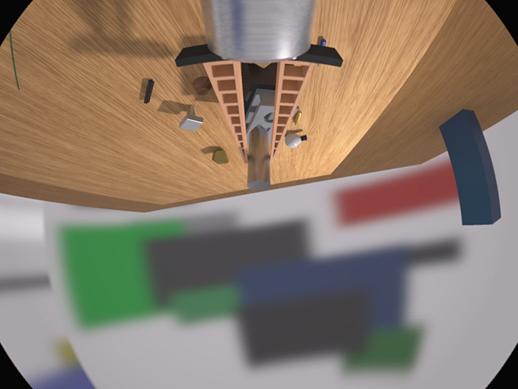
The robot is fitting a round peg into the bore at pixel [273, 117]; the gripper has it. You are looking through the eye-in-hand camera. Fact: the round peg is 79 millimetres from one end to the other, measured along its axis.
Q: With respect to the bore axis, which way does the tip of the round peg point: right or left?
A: Right

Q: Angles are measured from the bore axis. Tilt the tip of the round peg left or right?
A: Left

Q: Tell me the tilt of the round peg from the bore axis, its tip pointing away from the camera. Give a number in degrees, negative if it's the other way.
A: 13

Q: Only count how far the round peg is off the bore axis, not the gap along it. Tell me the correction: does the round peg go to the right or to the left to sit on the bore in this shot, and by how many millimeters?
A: To the right, 19.4 millimeters

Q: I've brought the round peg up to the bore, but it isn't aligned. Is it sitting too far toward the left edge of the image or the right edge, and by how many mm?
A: The left edge, 19.4 mm
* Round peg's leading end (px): (258, 126)
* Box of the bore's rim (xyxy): [263, 111, 283, 122]
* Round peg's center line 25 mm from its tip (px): (258, 142)
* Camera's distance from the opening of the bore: 23.6 cm
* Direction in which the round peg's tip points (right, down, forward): [0.00, -0.93, 0.36]
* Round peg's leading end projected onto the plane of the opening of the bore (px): (257, 119)
